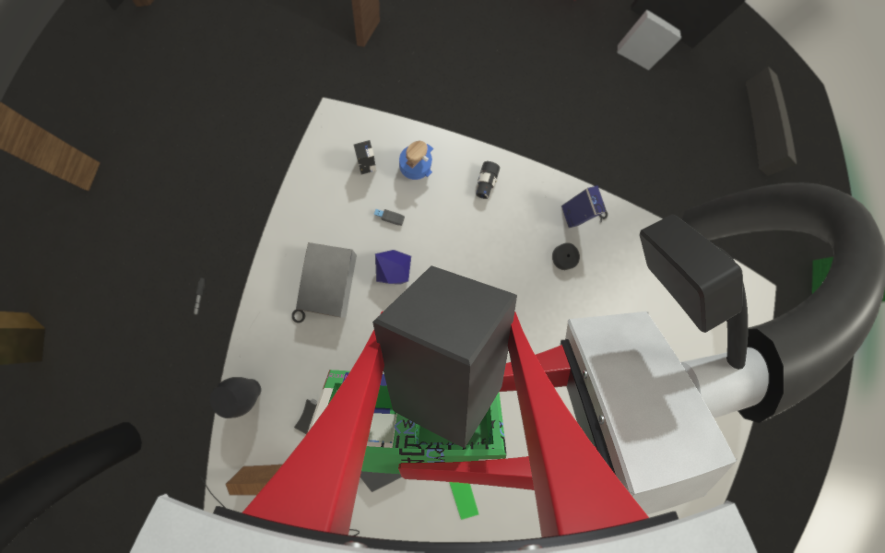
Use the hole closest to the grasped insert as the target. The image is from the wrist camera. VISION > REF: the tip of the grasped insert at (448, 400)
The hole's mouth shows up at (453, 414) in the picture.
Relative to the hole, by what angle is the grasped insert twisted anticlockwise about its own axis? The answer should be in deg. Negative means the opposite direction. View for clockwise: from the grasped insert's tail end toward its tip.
-30
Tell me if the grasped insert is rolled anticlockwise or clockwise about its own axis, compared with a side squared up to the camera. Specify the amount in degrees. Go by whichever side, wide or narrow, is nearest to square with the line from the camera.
31° clockwise
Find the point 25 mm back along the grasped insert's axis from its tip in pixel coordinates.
(448, 370)
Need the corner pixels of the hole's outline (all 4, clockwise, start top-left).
(419, 386), (488, 386), (493, 444), (413, 444)
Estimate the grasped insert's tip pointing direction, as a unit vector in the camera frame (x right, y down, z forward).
[0.02, 0.79, 0.61]
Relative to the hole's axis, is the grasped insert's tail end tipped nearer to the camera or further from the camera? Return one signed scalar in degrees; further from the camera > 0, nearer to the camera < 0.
-7
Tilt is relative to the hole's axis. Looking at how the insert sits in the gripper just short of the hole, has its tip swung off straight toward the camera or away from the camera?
Its tip has swung 7° away from the camera.
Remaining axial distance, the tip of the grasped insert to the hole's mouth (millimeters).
15 mm
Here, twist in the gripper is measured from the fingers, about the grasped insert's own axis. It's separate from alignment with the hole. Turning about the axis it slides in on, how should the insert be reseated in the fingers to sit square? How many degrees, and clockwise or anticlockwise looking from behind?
30 degrees anticlockwise
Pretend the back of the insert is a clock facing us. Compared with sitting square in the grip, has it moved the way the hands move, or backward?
It has moved the way the hands move, 30°.
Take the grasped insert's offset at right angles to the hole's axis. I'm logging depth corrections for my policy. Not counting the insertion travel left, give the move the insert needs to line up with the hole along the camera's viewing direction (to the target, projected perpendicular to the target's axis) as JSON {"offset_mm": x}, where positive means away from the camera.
{"offset_mm": 3}
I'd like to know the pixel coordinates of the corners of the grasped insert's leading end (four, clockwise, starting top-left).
(436, 361), (498, 389), (463, 446), (396, 411)
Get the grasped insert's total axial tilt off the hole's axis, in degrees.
7
